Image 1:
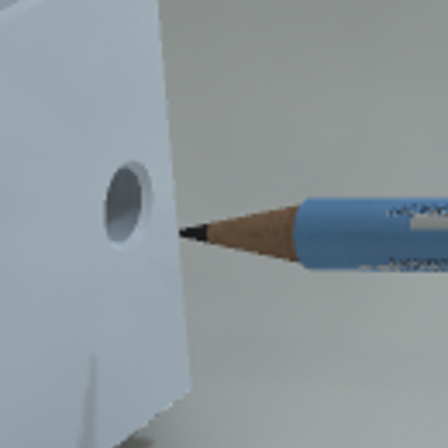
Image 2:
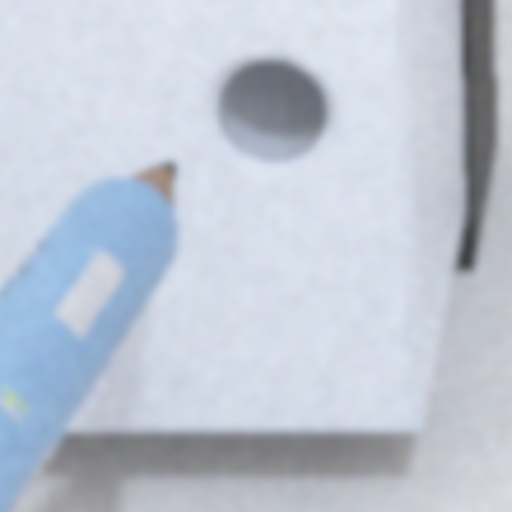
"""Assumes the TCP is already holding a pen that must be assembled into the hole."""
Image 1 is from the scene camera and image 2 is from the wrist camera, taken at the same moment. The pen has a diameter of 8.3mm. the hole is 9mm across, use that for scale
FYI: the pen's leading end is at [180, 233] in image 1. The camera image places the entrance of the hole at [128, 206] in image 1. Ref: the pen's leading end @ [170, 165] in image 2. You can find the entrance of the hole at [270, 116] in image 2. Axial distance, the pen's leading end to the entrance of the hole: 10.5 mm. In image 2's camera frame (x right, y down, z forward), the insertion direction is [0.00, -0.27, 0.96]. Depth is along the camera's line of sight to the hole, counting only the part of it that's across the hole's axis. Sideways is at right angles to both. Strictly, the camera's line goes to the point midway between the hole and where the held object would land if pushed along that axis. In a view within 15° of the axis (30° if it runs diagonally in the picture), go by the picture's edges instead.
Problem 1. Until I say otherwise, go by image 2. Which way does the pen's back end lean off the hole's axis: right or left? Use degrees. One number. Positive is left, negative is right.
3

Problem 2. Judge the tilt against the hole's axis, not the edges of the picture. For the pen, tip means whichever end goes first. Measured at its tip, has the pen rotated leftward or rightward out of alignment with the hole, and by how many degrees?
Rightward, 3°

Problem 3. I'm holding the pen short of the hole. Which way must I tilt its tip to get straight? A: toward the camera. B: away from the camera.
A

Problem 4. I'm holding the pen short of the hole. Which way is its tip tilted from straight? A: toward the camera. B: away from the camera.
B
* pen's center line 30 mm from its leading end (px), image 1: [409, 234]
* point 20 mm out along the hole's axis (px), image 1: [277, 225]
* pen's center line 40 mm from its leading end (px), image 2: [39, 345]
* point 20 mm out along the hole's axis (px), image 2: [227, 216]
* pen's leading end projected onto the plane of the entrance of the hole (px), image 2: [195, 115]
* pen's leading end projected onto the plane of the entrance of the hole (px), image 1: [102, 223]
